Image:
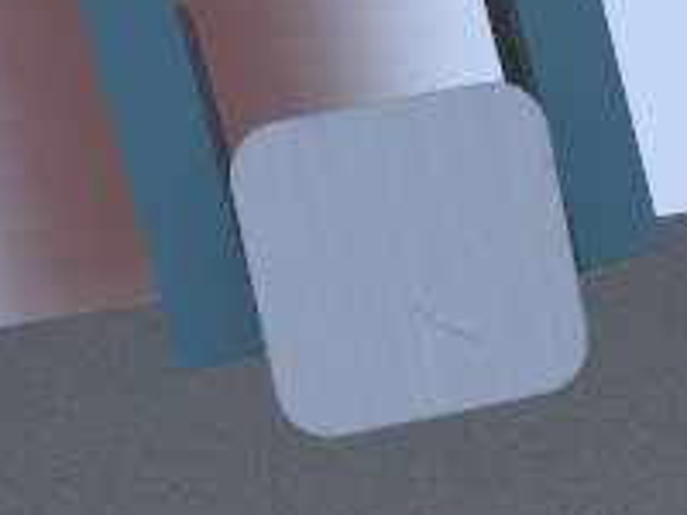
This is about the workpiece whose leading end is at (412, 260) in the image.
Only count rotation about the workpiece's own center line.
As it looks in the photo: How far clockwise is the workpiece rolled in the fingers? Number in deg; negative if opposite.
3
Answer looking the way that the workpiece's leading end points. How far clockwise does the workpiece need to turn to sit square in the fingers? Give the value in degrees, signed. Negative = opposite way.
3
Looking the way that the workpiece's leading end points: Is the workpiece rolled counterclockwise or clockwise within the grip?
Counterclockwise
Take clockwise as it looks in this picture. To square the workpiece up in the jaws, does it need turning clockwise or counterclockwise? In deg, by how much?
Counterclockwise, 3°
